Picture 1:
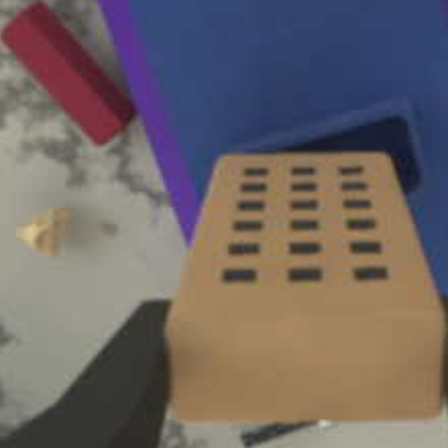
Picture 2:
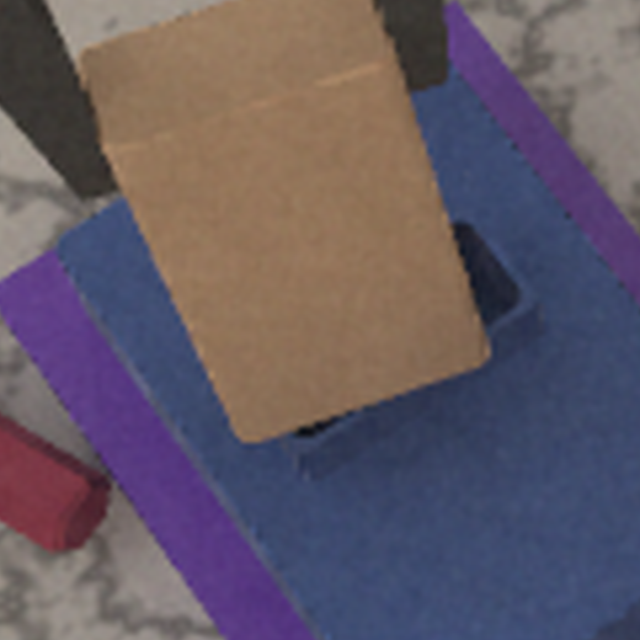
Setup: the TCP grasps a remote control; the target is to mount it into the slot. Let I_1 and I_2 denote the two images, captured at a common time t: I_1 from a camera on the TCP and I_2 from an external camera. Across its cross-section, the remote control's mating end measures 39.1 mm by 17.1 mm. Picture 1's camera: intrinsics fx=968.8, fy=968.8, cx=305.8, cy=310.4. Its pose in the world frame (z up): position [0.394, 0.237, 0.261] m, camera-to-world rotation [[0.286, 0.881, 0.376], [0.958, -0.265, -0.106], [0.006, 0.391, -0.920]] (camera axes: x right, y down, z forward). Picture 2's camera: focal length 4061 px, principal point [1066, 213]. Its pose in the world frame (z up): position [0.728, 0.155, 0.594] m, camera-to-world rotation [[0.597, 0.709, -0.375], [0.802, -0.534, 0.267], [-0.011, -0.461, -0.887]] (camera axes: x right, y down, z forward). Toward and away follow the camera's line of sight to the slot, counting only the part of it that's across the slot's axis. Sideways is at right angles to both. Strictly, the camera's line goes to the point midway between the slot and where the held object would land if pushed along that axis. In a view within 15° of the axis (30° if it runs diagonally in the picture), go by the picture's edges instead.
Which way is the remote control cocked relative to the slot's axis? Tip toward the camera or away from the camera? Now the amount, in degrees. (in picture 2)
0°

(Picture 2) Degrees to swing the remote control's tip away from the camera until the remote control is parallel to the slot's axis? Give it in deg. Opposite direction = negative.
0

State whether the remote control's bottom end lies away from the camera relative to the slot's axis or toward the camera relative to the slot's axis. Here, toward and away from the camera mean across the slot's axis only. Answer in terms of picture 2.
Toward

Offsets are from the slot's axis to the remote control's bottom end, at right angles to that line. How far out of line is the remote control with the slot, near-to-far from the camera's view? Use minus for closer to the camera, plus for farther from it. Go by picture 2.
-3 mm

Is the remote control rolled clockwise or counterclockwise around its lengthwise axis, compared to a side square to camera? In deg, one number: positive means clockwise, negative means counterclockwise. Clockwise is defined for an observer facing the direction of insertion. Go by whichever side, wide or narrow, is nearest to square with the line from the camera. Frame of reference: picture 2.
3

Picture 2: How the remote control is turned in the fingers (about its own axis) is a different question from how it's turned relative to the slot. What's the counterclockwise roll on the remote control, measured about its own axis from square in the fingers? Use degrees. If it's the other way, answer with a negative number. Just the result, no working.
0

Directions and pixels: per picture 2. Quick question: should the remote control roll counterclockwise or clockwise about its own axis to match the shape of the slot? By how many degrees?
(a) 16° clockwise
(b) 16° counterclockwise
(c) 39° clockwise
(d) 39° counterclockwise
b

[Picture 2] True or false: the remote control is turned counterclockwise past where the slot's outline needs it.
False

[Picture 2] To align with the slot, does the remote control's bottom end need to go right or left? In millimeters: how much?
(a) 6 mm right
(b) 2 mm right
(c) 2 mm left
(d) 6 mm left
a

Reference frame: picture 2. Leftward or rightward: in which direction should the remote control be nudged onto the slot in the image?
Rightward
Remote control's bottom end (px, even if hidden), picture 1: [303, 190]
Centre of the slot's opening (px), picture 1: [328, 175]
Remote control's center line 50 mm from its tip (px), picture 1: [304, 267]
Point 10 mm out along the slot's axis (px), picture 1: [330, 188]
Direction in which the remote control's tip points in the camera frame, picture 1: [-0.01, -0.39, 0.92]
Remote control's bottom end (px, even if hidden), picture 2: [352, 358]
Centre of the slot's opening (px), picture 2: [383, 328]
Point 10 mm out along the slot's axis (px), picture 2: [372, 299]
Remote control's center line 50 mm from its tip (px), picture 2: [292, 203]
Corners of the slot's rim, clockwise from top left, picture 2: [237, 357], [463, 214], [528, 299], [300, 446]
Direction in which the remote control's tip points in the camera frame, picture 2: [0.01, 0.46, 0.89]
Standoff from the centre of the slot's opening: 0 mm
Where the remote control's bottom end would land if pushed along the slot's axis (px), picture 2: [352, 358]
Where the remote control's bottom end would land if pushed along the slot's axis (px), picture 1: [303, 189]

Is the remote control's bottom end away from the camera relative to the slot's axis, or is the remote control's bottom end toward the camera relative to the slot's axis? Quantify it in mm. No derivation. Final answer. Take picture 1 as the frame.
Away, 3 mm
